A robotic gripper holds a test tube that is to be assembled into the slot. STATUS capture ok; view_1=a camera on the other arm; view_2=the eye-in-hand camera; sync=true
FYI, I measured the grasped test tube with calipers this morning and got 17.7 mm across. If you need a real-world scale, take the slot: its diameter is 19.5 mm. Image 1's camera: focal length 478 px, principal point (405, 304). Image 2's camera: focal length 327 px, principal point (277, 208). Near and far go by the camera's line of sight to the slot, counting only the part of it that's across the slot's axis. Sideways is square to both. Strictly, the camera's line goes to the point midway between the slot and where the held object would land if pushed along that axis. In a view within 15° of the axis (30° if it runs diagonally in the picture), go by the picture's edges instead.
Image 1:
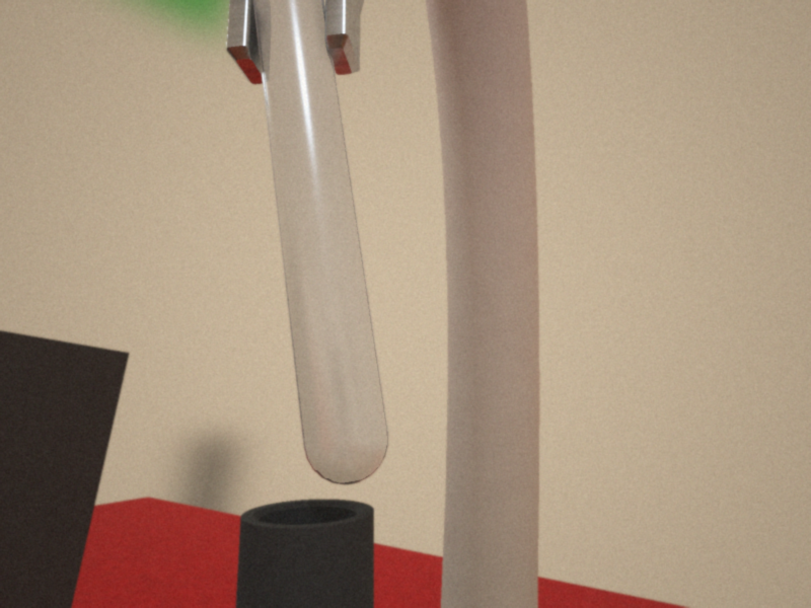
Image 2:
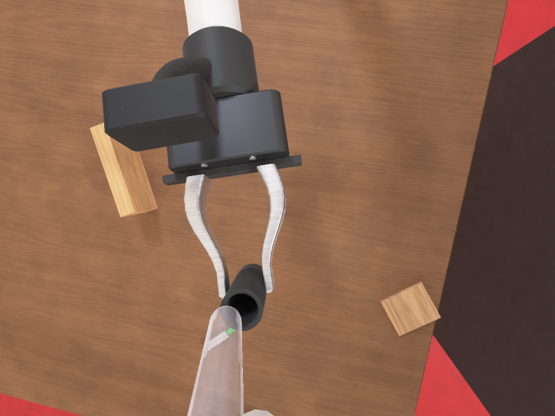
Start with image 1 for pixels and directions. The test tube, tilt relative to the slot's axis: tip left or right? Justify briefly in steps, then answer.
Tip at (352, 482)
50 mm back along its center line: (322, 251)
If it were straight, that would be at (354, 248)
The difference has a component of 32.4 px left
At about 4.48 px/mm, that's 32.4 / 4.48 = 7.2 mm
Its tail end leans asin(7.2 / 50) = 8° that way, so its tip points right
Answer: right

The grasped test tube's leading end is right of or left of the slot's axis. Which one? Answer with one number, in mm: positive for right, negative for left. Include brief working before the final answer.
Tip at (352, 482), slot at (309, 511)
Gap along the axis ≈ 5.2 mm
Pushed straight in, it lands at (352, 510)
Its miss has a component of 43.1 px right
Scale that way ≈ 5.04 px/mm
Offset = 43.1 / 5.04 = 8.6 mm
Answer: 8.6

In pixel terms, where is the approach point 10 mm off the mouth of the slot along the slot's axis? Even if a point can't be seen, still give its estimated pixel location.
(310, 459)

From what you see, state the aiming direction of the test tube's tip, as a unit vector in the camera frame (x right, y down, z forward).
[0.16, 0.97, -0.20]

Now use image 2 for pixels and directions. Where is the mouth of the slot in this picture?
(241, 309)

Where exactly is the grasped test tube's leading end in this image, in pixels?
(226, 316)

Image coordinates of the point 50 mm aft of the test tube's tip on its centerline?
(221, 358)

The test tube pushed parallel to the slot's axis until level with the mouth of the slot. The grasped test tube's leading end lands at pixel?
(227, 313)
